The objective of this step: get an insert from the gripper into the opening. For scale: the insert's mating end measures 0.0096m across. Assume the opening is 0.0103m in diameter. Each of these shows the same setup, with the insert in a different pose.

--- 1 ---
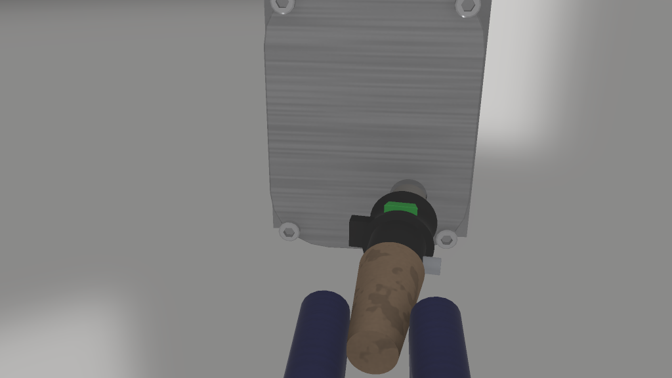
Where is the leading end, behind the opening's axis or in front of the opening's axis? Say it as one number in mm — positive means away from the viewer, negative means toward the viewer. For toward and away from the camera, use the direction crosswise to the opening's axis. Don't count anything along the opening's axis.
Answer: -1.6

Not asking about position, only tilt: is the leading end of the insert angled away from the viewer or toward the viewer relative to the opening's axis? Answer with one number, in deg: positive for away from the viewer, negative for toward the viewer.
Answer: 1

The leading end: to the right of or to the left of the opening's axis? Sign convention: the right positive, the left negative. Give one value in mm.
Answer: 0.1

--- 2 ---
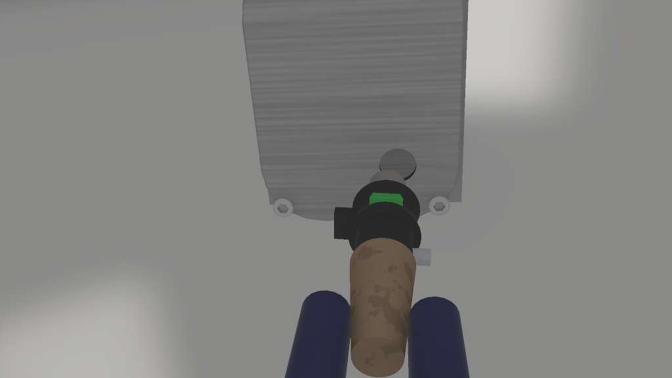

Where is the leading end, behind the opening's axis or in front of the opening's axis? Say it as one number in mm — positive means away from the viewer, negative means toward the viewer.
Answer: 1.3

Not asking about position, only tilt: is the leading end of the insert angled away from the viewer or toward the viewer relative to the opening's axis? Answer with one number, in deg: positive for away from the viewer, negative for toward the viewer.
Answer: -1

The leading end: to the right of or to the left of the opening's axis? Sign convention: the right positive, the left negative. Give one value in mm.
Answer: -2.7

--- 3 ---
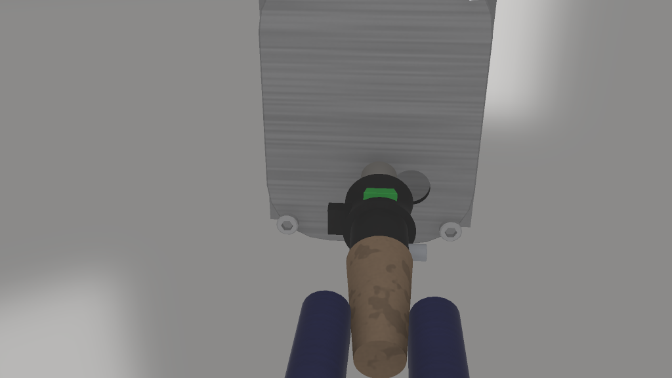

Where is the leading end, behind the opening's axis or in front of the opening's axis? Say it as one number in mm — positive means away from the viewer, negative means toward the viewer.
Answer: -3.7

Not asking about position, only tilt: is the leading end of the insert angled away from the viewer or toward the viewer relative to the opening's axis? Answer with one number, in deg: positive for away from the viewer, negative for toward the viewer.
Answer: -4

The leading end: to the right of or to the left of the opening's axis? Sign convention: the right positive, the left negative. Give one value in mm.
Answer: -8.4

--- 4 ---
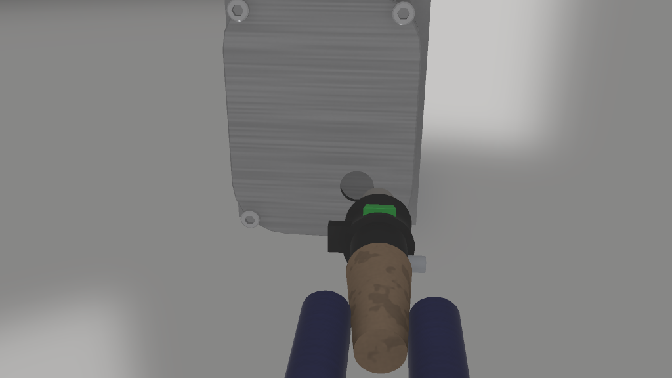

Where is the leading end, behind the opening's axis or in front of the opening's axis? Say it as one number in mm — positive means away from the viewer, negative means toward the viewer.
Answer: -4.9

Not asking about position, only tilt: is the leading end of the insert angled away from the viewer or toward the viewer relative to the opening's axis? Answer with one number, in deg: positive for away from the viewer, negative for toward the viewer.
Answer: 3

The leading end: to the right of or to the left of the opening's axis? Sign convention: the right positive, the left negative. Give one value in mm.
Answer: 6.4
